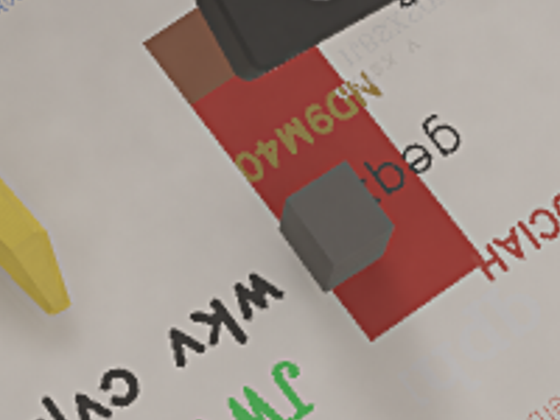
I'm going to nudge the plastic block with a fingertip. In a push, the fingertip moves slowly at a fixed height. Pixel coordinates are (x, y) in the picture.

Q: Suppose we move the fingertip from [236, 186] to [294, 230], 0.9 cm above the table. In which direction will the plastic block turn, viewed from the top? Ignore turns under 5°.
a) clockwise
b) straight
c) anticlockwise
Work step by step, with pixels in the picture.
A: In the picture, it goes mostly right.
The center of mass is at [335, 227]. Projected to the push's height, it's at [332, 235].
The push's line passes below the center of mass.
Pushing right, below the center of mass, turns it counterclockwise.
Answer: c
